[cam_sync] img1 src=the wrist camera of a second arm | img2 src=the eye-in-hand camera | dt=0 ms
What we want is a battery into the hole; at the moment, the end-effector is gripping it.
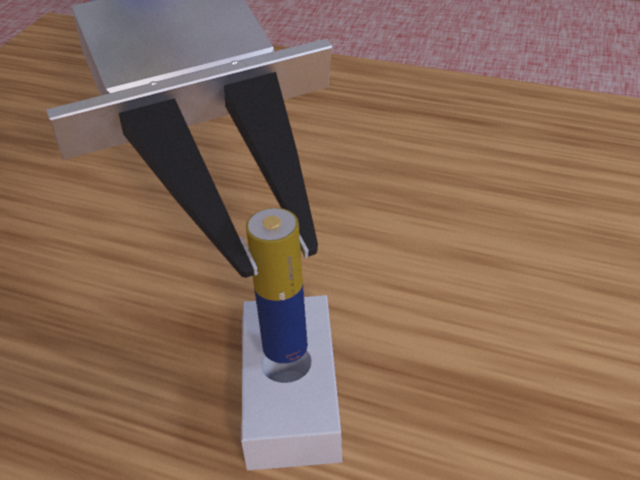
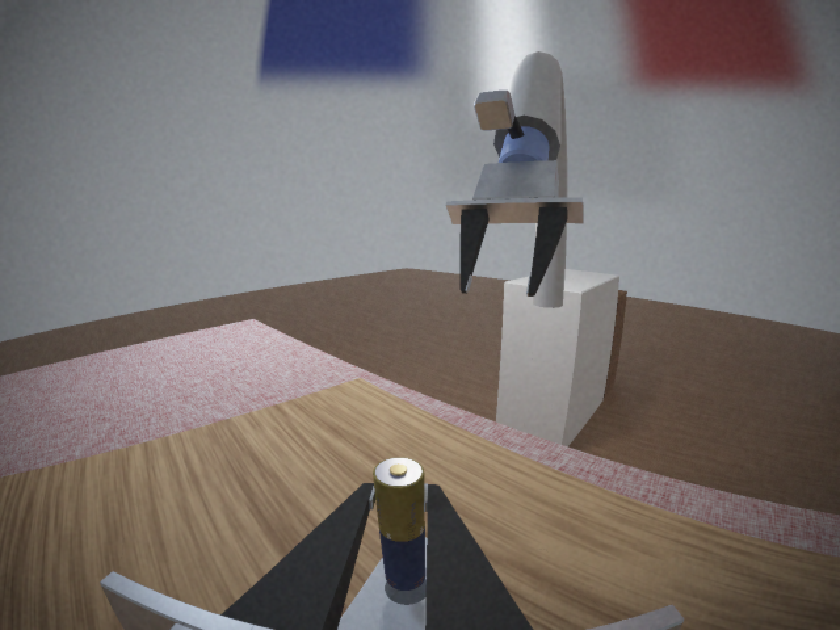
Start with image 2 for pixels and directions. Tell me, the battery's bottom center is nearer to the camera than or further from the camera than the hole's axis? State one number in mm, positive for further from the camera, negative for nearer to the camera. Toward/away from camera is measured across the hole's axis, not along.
0.2
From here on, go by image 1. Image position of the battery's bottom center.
(285, 346)
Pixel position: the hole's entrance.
(286, 362)
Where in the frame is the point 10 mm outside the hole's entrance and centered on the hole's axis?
(284, 346)
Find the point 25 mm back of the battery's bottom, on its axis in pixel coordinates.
(280, 303)
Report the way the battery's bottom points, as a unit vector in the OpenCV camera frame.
[0.04, 0.74, 0.67]
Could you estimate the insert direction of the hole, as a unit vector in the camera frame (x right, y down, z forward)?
[0.04, 0.74, 0.67]
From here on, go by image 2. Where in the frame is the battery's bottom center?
(405, 575)
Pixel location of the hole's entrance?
(406, 587)
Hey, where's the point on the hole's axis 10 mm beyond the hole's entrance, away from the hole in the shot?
(405, 576)
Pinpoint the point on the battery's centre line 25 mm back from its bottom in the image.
(403, 542)
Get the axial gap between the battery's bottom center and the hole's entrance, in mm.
10.2
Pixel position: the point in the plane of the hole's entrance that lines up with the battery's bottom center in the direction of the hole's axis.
(406, 587)
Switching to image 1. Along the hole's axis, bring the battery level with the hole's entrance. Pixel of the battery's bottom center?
(286, 362)
